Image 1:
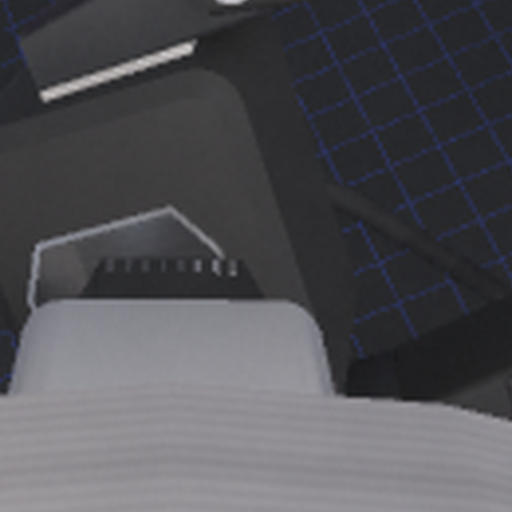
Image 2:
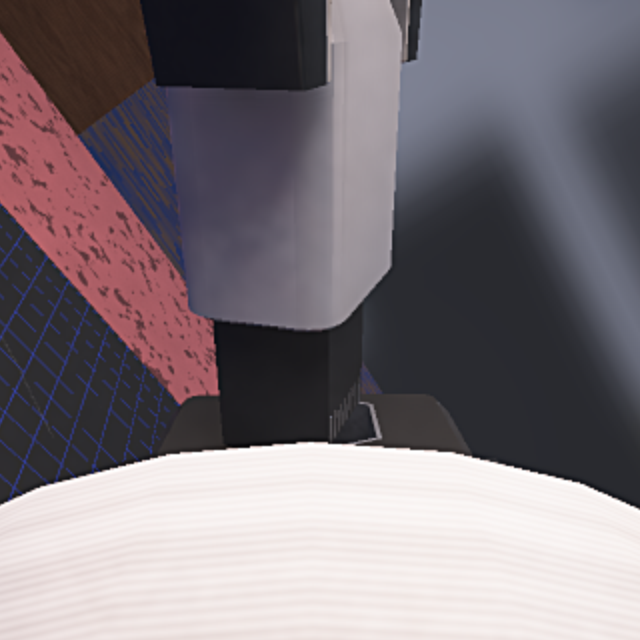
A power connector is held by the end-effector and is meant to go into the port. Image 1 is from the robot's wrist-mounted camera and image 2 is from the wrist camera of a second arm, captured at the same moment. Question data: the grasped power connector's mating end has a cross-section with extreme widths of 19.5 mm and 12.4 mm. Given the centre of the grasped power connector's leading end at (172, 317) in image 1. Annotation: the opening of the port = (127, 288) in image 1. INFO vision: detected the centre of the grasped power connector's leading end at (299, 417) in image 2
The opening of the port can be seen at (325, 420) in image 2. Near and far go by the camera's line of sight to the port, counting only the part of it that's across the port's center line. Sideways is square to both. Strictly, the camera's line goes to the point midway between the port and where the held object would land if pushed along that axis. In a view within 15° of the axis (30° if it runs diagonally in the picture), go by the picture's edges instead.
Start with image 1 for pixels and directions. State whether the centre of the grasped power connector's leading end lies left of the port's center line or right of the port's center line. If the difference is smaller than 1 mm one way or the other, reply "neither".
Right
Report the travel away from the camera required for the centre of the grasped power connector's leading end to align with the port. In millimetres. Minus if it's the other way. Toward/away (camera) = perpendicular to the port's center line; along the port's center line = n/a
-0.1
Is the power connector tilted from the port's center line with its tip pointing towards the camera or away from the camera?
Away
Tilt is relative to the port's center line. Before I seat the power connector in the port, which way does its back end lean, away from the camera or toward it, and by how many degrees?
Toward the camera, by 6.5 degrees.
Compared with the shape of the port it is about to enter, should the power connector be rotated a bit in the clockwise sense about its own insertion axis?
No
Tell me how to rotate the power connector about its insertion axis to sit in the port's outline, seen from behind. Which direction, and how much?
Counterclockwise, 19.7 degrees
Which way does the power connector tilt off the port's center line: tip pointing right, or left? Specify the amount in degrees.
Left, 7.6°
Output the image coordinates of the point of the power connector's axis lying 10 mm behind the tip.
(172, 358)
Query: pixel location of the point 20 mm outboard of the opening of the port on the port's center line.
(84, 381)
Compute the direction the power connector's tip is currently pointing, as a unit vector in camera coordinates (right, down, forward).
[-0.04, -0.48, 0.88]
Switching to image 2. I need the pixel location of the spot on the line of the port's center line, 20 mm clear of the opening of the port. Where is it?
(326, 266)
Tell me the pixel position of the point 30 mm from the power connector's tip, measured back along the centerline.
(294, 167)
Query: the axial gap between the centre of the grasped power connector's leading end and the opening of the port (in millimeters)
1.7 mm
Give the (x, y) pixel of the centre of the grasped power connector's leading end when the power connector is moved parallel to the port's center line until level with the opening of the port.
(299, 430)
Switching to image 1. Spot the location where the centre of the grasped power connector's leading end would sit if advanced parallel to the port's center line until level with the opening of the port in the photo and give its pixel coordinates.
(174, 309)
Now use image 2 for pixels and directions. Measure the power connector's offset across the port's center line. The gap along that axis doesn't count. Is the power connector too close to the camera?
Yes.
